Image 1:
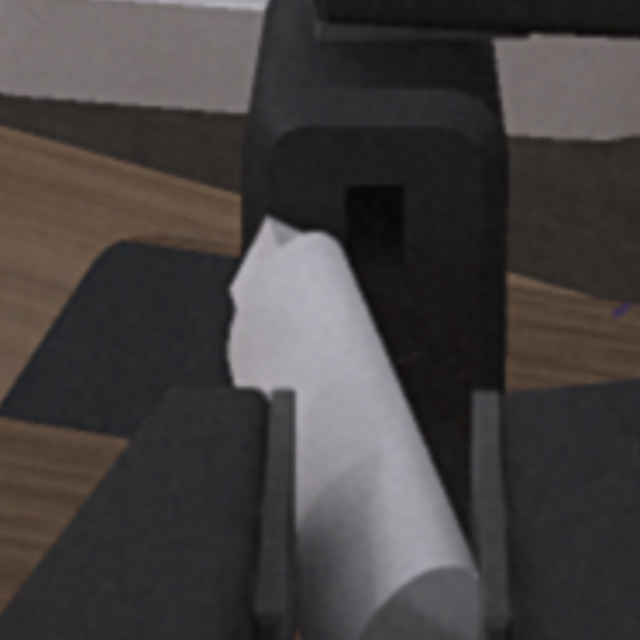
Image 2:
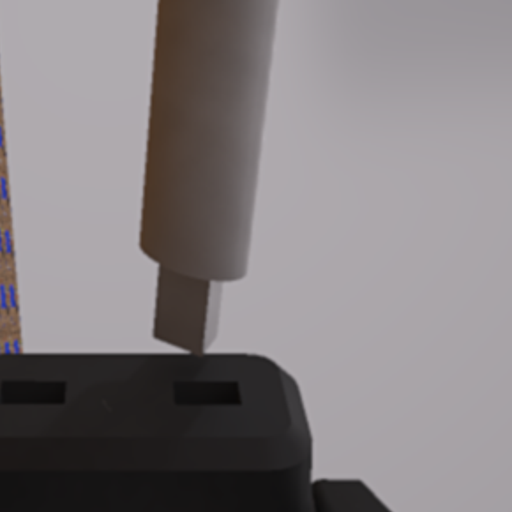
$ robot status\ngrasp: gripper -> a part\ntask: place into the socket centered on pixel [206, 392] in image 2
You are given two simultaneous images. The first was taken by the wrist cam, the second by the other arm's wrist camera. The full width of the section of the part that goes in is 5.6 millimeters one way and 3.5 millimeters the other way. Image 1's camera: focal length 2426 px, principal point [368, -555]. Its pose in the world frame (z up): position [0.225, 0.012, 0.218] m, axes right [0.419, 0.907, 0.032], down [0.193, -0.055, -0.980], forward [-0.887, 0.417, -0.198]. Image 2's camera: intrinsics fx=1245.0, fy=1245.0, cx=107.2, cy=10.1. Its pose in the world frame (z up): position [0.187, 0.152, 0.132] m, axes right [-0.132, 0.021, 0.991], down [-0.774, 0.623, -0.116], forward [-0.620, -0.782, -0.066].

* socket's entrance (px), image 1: [374, 228]
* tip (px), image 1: [270, 261]
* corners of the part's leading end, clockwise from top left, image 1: [267, 215], [311, 236], [274, 308], [230, 287]
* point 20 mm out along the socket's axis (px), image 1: [371, 354]
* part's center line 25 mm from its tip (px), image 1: [318, 404]
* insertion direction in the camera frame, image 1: [0.01, -0.08, 1.00]
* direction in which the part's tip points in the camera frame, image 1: [-0.15, -0.01, 0.99]
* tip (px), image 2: [184, 338]
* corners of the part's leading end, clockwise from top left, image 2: [167, 320], [216, 338], [202, 357], [152, 338]
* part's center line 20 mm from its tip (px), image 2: [201, 166]
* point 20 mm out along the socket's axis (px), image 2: [209, 197]
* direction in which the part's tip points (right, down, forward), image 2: [-0.06, 0.92, 0.38]
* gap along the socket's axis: 1.8 mm
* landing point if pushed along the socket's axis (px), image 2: [184, 355]
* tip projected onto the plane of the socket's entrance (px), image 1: [272, 251]
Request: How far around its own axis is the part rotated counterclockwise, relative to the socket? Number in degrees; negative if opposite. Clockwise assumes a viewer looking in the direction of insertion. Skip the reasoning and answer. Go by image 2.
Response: -28
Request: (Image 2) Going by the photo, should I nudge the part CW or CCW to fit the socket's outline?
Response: Nudge it 28° CCW.
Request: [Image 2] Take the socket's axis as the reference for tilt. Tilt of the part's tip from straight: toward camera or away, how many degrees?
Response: Away, 9°
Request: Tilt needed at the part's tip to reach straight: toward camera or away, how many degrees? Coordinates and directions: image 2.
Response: Toward, 9°
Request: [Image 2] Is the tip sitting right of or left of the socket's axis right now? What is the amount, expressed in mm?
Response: 2.2 mm left
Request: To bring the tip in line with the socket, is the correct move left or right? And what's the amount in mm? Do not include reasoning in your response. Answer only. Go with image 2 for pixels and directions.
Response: 2.2 mm right
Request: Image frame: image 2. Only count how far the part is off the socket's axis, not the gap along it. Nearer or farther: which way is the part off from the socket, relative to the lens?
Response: Farther
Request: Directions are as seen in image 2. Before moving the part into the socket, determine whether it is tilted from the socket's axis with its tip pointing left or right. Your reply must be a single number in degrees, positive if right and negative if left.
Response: -4
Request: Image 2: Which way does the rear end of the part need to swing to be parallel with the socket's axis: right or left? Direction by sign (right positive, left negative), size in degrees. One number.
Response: -4
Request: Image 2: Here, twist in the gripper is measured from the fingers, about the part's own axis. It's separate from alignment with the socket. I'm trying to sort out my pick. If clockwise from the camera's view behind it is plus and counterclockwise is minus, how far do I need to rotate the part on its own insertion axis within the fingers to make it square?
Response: -28°
